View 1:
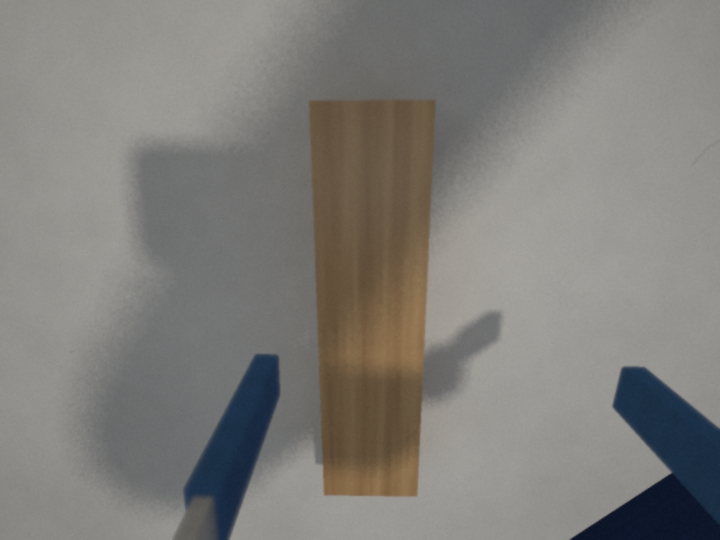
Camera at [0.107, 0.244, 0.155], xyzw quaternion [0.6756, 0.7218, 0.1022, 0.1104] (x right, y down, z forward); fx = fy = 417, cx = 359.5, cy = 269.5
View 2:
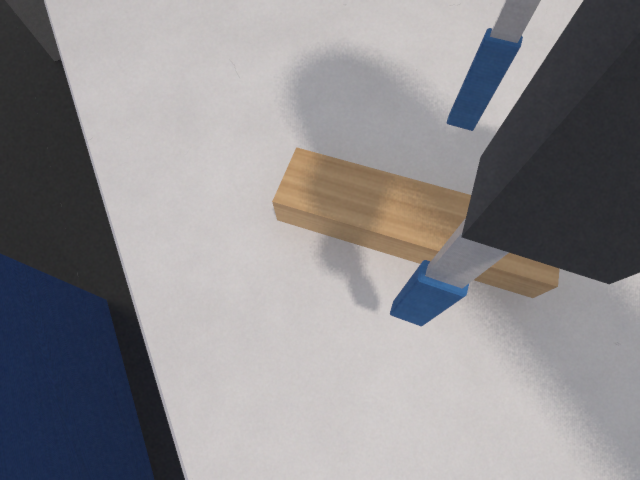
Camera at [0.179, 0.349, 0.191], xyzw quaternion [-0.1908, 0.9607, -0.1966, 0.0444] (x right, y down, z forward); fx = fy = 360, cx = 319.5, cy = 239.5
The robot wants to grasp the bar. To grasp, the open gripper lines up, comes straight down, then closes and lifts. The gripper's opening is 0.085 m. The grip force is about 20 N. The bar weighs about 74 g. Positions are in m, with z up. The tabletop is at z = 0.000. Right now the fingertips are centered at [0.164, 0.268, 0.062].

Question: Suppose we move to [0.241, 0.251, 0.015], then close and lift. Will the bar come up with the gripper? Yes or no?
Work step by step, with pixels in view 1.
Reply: Open fingertips: [261, 474] and [464, 481]
Their height above the table: 0.015 m
Way in: clear.
The fingers overlap it by 0.008 m from their tips.
Width at the pads: 0.037 m
Once gripped, the pads press on it head-on.
Weight: about 74 g
Center of mass: [371, 314], 0.072 m horizontally from the middle of where it's gripped
The pads can hold that.
Answer: Yes
